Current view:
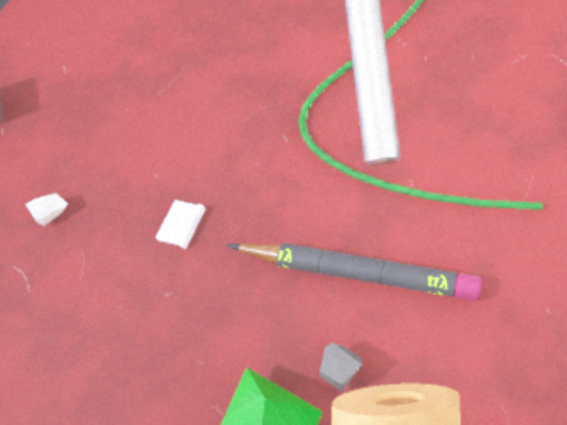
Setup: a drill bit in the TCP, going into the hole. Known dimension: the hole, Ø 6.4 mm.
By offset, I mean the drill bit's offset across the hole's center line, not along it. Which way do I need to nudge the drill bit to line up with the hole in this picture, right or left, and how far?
Right, 2.4 mm

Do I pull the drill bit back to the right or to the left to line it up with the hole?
right

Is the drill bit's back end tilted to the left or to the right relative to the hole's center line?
left

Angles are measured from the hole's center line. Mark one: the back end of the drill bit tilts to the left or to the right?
left
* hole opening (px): (396, 398)
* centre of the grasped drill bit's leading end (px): (383, 163)
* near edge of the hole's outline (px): (397, 403)
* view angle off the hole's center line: 77.3°
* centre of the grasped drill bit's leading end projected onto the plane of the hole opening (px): (379, 396)
